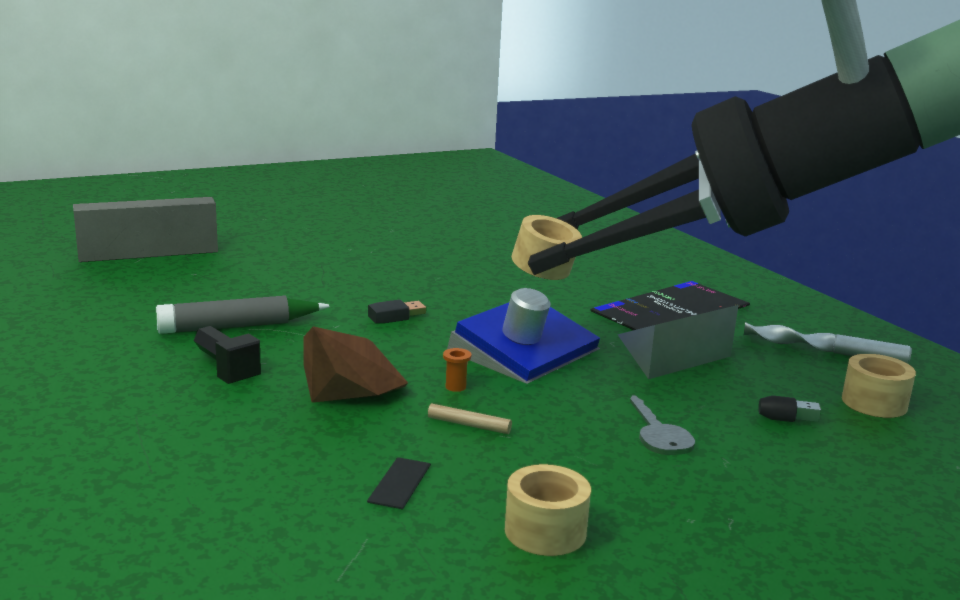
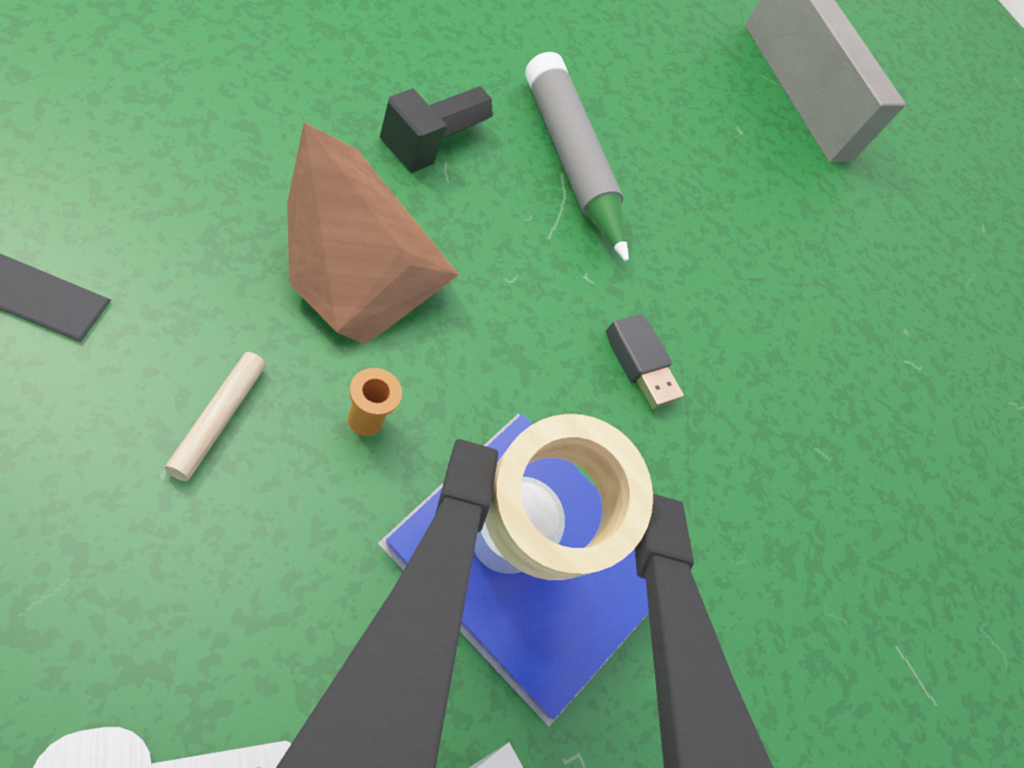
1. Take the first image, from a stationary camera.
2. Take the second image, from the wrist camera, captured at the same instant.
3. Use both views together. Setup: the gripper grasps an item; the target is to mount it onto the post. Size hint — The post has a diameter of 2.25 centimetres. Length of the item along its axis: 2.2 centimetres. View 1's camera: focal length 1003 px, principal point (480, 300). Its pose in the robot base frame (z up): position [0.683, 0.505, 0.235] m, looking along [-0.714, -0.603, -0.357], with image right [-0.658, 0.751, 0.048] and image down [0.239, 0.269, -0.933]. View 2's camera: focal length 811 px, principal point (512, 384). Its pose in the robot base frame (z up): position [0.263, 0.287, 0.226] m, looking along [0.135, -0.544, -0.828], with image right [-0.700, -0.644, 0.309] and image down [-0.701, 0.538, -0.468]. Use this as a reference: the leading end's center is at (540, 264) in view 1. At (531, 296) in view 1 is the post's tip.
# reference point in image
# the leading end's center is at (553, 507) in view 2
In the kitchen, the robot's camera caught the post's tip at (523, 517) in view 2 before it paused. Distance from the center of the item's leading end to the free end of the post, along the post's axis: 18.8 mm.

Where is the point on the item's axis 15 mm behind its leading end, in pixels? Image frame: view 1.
(548, 240)
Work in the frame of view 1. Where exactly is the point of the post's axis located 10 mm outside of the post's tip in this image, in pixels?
(536, 281)
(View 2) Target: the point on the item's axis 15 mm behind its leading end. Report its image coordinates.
(568, 496)
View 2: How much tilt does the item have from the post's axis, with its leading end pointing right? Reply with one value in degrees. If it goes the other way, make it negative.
0
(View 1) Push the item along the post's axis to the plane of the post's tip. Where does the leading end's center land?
(532, 293)
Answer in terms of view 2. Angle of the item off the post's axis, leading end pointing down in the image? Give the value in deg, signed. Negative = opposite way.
-3
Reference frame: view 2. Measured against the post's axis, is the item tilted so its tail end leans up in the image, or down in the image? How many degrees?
3° down
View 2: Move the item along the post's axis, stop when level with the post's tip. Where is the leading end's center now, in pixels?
(538, 521)
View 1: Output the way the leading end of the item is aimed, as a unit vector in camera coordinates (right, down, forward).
[-0.26, 0.84, 0.47]
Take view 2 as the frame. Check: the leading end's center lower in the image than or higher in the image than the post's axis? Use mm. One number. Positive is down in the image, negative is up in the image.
0.8
